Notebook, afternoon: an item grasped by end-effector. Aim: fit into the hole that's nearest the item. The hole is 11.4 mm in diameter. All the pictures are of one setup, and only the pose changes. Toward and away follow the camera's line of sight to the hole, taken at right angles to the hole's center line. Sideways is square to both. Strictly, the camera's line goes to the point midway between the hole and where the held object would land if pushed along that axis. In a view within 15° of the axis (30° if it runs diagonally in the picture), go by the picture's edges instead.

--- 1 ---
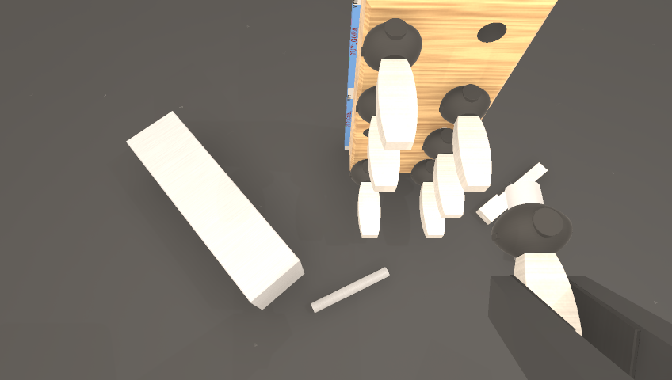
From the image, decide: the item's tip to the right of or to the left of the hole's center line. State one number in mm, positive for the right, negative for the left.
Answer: 0.0

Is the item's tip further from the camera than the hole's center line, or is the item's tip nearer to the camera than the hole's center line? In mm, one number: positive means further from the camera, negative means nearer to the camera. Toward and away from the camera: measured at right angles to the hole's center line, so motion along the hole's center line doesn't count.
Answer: 0.0
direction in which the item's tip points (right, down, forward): [0.00, -0.92, 0.39]

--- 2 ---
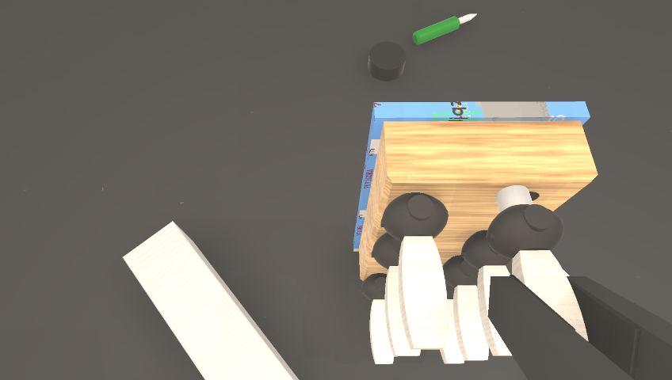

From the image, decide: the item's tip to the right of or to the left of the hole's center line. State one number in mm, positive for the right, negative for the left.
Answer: -3.3

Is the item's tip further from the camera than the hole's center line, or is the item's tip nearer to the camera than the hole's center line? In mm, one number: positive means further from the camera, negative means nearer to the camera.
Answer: -8.6
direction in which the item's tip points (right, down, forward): [-0.01, -0.83, 0.56]

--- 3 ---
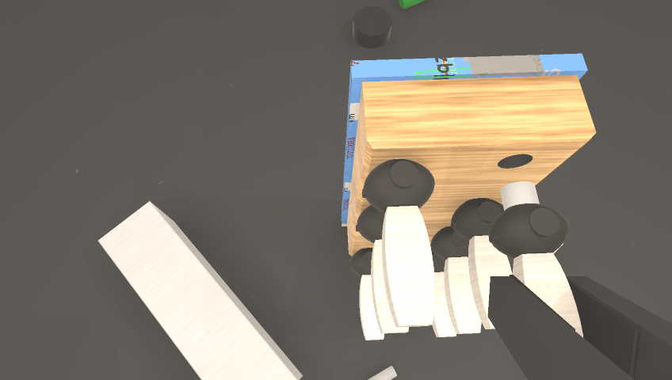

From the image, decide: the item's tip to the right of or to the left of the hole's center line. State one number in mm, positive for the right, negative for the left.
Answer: -1.3

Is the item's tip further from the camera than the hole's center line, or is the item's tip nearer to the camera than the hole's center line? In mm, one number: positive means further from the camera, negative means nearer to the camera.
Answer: +2.3
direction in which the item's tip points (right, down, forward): [-0.04, -0.92, 0.39]

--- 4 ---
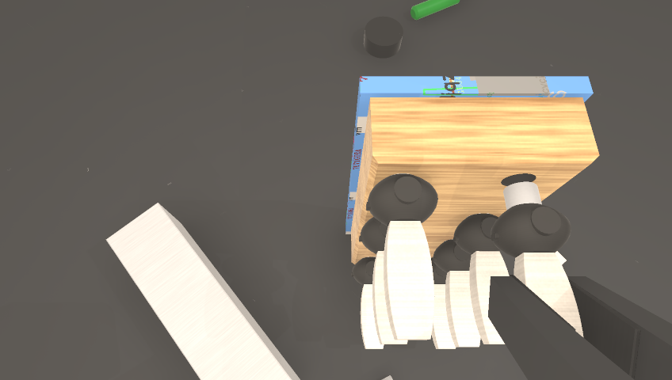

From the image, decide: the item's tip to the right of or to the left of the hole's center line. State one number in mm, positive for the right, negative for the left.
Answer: 0.0

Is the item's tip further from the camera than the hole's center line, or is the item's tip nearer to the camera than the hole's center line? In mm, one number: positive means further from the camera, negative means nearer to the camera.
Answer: 0.0
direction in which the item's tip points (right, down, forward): [0.00, -0.90, 0.43]
